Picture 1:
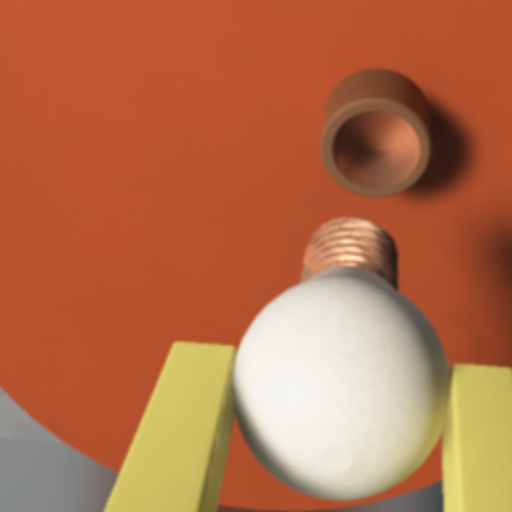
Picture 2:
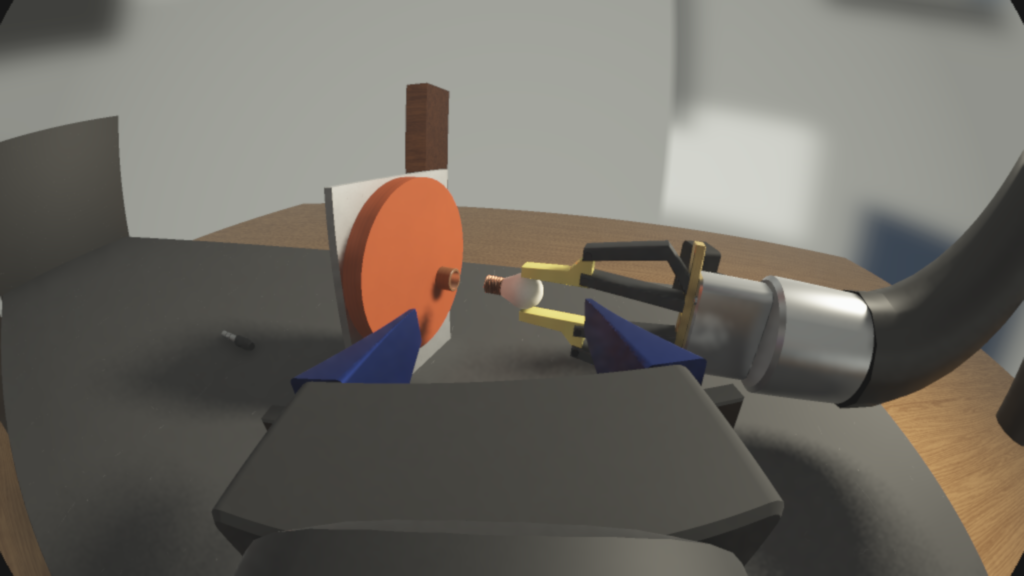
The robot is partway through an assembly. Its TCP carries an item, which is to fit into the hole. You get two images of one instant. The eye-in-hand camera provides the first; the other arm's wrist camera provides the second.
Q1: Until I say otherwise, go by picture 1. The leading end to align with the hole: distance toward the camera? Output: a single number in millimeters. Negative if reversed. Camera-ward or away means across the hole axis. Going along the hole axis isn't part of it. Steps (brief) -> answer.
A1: Picture 1: leading end at (351,255), hole at (375,150)
Picture 2: leading end at (487,284), hole at (454,280)
Let g be the gap along the axis, d the offset away from picture 1's camera, and s the offset to the right in picture 1
s ≈ -2.3 mm
In picture 1 it looks 13.4 mm out along the axis: 0.45 g + 0.89 d + 0.01 s = 13.4
In picture 2 it looks 21.2 mm out along the axis: 0.89 g - 0.41 d + 0.19 s = 21.2
Solving: g = 25.4 mm, d = 2.3 mm
=> +2.3
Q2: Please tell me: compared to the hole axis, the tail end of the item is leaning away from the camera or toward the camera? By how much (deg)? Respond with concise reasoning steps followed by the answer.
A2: If it were straight, the item would be seen about 32° from end-on
It's seen about 32° from end-on
Its tail end leans 32 - 32 = 0°
=> 0 degrees
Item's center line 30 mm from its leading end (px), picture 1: (339,409)
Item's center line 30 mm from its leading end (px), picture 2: (530,291)
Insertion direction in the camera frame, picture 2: [-0.94, -0.17, 0.31]
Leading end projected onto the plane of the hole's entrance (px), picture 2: (453,278)
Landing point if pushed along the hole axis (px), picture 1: (359,162)
